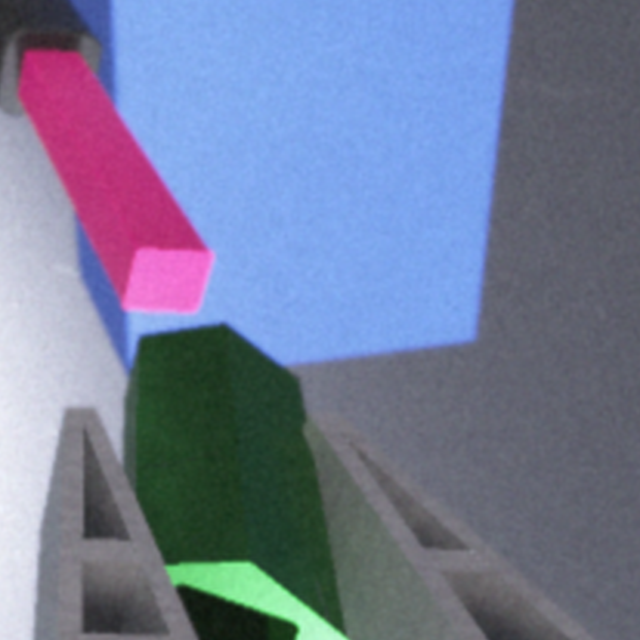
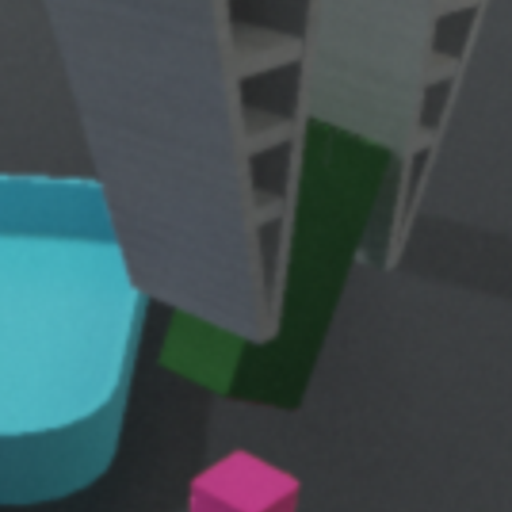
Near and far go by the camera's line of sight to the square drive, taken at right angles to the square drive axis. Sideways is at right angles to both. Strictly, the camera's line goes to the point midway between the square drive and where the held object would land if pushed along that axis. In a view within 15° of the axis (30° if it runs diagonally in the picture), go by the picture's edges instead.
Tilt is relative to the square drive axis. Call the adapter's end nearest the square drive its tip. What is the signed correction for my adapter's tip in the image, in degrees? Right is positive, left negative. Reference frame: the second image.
13°
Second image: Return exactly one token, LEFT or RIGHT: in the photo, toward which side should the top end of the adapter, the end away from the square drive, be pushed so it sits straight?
LEFT
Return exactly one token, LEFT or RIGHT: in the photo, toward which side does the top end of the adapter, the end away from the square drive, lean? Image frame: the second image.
RIGHT
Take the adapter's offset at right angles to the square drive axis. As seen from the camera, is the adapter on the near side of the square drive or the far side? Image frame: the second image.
far
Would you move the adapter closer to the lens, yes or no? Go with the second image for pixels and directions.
Yes
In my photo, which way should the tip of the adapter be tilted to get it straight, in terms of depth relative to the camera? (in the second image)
Away from the camera
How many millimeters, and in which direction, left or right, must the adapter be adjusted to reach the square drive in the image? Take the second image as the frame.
3 mm, right
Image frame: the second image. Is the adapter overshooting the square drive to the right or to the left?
left
